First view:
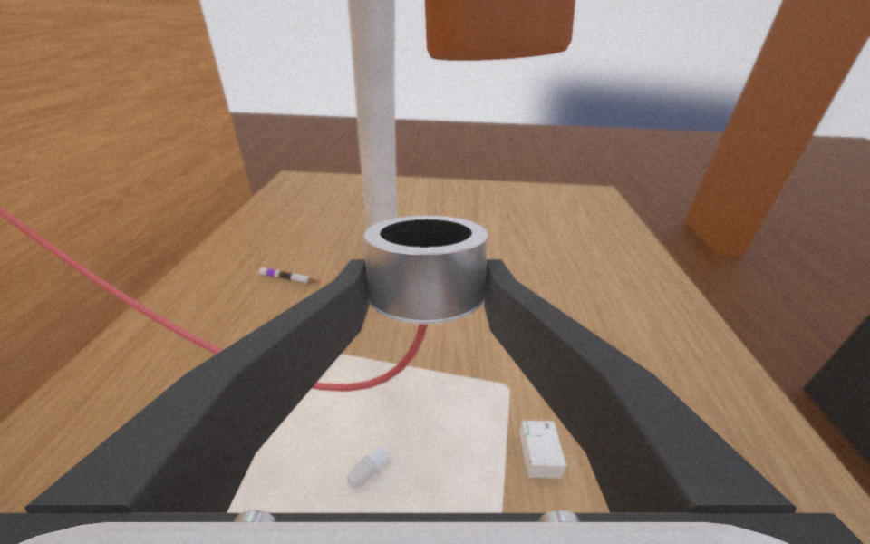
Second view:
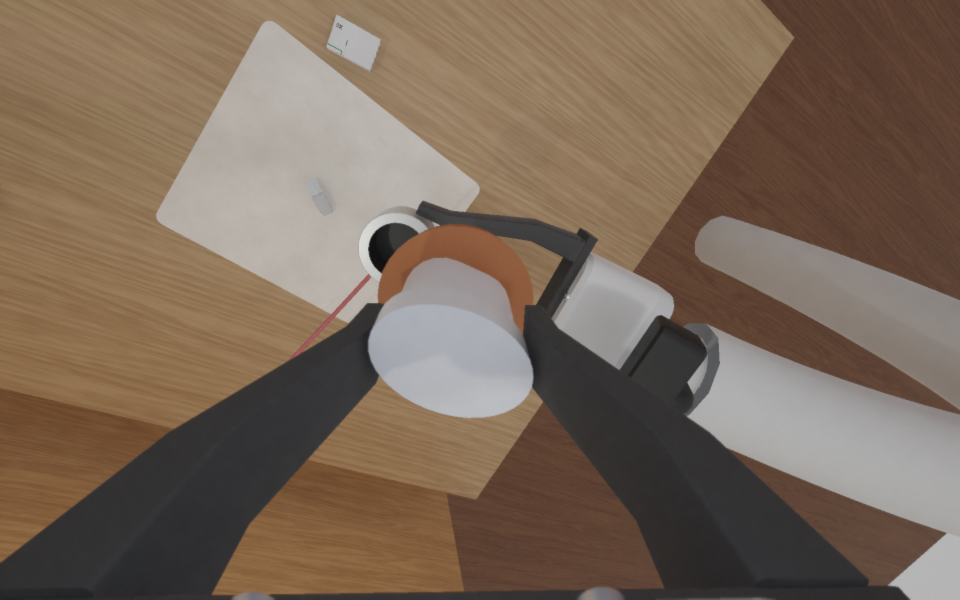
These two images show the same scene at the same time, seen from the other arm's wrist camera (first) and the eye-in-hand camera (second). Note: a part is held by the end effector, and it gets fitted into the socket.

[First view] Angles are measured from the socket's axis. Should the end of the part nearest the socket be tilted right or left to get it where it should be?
left

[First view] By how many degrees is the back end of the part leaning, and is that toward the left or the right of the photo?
2°, toward the left.

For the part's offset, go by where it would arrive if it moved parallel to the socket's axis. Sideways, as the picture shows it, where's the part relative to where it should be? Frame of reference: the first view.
Too far right

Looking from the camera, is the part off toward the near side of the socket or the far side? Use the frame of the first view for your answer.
Near side

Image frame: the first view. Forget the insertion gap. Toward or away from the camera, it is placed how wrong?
Too much toward the camera

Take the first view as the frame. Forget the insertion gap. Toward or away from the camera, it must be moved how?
Away from the camera
